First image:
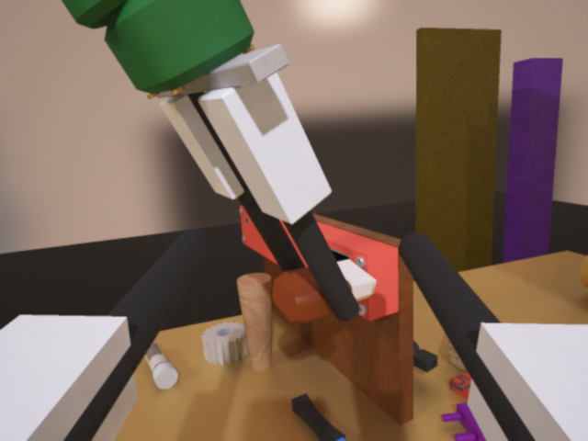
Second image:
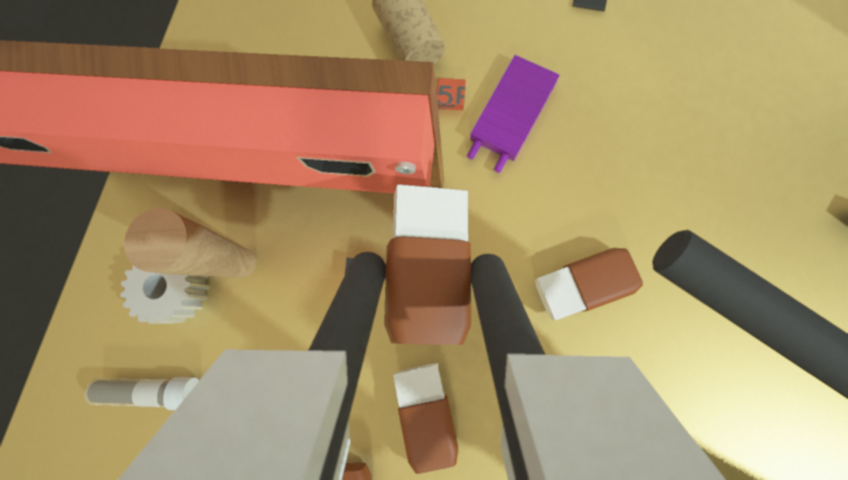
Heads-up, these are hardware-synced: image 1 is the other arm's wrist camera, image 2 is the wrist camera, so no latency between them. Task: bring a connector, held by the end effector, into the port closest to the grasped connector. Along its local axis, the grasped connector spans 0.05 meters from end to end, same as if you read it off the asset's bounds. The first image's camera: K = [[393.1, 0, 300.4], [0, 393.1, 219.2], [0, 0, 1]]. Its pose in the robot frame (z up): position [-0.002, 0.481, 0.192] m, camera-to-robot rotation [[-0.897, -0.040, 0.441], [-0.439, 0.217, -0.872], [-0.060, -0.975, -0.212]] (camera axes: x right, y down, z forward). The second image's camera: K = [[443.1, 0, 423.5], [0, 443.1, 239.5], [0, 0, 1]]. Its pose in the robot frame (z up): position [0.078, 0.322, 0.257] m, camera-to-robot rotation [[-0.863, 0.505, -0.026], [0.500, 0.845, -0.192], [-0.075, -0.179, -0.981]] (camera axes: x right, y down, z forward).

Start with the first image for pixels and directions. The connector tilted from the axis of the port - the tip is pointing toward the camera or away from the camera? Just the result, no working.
Away
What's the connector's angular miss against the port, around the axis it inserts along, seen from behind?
16 degrees clockwise
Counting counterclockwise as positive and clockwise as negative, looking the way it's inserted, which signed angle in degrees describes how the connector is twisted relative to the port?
-16°
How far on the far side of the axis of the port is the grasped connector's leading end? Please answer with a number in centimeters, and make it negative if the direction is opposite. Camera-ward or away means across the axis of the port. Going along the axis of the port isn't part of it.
-3.02
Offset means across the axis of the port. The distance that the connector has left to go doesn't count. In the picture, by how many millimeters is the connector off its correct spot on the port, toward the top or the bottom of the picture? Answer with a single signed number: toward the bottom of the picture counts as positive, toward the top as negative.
+12.8 mm
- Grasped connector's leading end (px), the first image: (360, 279)
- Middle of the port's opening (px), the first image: (339, 263)
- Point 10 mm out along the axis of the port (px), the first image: (325, 266)
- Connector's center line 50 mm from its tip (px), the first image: (284, 299)
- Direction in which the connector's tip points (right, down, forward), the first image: [0.84, -0.11, 0.53]
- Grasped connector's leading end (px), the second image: (428, 194)
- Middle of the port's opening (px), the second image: (339, 167)
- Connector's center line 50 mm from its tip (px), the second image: (426, 343)
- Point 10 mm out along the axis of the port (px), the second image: (335, 194)
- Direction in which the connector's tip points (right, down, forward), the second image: [0.02, -0.97, 0.23]
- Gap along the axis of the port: 0.73 cm
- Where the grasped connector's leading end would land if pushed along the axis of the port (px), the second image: (430, 173)
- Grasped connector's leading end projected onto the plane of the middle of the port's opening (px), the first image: (370, 276)
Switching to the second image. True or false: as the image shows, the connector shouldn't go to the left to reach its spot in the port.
False
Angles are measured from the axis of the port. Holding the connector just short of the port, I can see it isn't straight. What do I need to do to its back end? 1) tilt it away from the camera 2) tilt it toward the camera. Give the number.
1
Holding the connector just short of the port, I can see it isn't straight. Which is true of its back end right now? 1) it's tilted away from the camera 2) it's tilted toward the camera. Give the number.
2
